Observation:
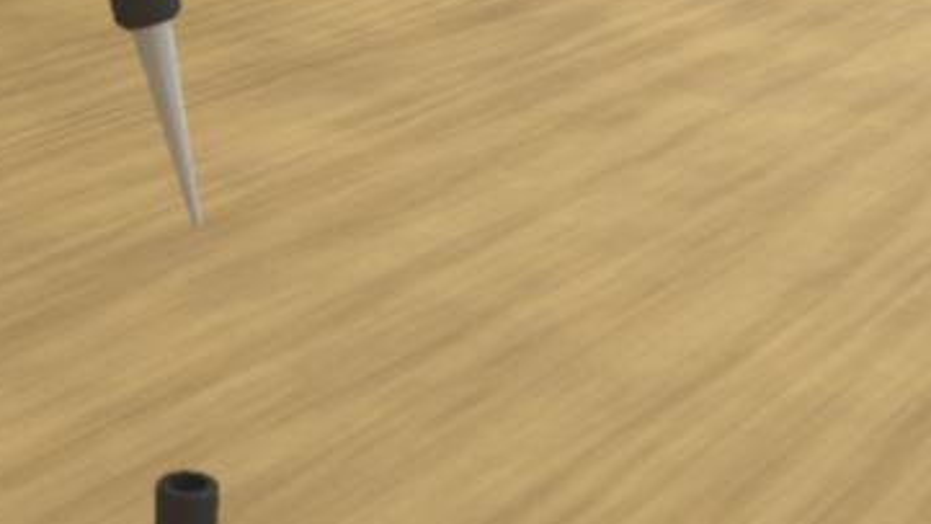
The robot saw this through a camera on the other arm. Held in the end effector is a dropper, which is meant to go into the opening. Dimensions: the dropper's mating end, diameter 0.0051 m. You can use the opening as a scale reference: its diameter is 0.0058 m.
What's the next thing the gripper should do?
Swing the dropper's top 15 degrees to the right and 4 degrees nearer to the camera, pivoting on its lower end. Then guide it straight in.

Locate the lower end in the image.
[197, 225]

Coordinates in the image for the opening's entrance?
[187, 482]

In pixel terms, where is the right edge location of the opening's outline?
[208, 483]

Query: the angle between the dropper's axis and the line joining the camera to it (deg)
76 degrees

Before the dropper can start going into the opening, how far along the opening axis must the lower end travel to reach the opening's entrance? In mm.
36.0 mm

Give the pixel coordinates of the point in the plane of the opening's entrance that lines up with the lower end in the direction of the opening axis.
[187, 482]

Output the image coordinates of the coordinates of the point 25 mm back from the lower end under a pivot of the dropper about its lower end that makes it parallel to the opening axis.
[204, 23]
